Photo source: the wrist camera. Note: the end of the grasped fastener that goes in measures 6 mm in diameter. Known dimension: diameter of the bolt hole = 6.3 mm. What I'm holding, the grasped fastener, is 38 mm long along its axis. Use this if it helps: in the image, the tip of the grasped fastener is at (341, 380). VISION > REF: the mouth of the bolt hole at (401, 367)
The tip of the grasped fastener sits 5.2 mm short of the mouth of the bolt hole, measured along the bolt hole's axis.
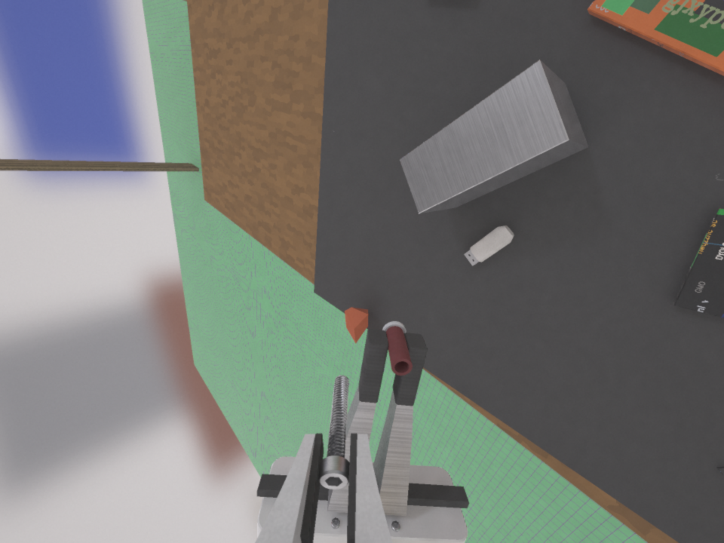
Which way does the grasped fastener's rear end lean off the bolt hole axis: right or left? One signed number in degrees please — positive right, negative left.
-1.7
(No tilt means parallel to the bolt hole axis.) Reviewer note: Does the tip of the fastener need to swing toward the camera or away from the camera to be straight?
The tip needs to swing 3.0° away from the camera.
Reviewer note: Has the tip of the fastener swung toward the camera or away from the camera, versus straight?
The tip has swung 3.0° toward the camera.
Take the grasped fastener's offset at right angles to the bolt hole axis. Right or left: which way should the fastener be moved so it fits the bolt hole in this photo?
right
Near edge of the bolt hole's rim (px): (401, 361)
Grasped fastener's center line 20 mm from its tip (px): (338, 424)
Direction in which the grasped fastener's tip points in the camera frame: [0.00, -0.44, 0.90]
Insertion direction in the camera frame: [-0.03, -0.39, 0.92]
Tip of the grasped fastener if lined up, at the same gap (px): (403, 375)
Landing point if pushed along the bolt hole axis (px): (342, 371)
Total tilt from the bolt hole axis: 3.4°
